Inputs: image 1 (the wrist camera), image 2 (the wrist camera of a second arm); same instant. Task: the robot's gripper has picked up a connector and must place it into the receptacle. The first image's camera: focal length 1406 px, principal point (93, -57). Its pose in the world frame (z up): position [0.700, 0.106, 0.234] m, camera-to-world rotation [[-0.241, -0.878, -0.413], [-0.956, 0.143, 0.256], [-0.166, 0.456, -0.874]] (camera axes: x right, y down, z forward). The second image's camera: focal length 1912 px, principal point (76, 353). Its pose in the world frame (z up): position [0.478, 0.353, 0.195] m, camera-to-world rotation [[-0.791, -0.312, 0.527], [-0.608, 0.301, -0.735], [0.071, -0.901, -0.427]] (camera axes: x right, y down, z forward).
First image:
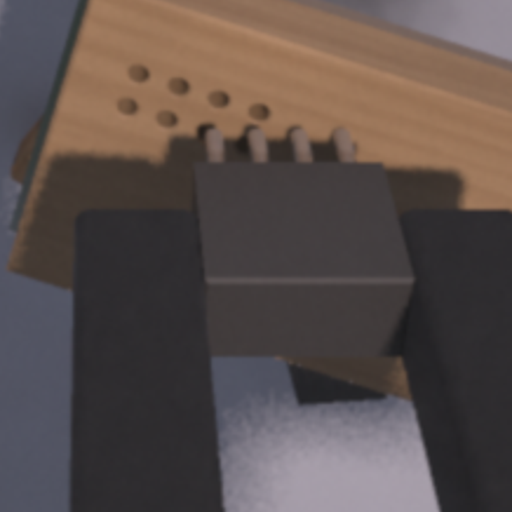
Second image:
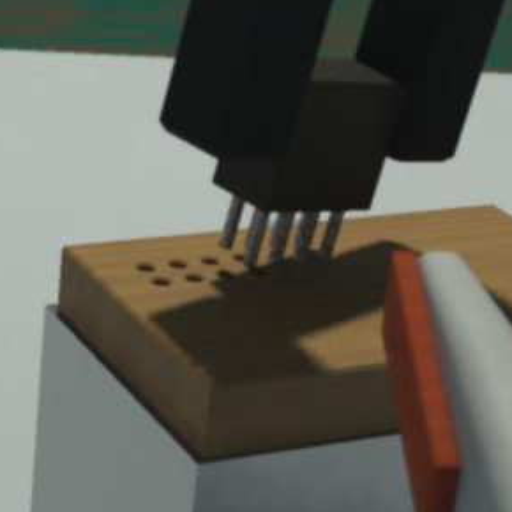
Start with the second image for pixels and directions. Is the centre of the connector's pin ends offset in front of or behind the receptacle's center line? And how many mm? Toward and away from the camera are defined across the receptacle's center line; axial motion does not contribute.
Behind, 4.9 mm
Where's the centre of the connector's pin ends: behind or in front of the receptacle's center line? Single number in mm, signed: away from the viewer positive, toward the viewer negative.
4.9
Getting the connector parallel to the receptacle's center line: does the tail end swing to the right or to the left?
Left
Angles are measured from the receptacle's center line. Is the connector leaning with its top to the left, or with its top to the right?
Top to the right
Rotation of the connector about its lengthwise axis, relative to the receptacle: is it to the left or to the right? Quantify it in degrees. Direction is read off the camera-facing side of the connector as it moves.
Right, 15 degrees
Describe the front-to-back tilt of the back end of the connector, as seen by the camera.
Leaning away from the camera
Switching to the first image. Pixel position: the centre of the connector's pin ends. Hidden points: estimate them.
(276, 151)
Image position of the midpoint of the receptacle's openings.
(192, 111)
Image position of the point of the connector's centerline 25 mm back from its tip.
(302, 303)
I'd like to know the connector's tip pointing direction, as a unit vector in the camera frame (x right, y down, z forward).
[0.00, -0.51, 0.86]
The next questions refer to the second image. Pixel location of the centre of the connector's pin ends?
(275, 252)
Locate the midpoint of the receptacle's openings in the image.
(202, 269)
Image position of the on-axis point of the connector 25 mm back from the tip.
(324, 85)
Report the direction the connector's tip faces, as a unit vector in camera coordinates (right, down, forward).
[-0.23, 0.90, 0.36]
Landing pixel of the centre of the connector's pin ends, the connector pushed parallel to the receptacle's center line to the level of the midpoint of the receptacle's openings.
(273, 264)
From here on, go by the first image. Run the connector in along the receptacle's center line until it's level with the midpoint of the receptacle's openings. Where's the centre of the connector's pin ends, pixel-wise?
(277, 143)
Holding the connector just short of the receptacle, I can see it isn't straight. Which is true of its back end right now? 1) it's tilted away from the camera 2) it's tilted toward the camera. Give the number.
1
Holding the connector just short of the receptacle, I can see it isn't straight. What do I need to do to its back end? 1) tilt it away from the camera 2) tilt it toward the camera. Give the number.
2
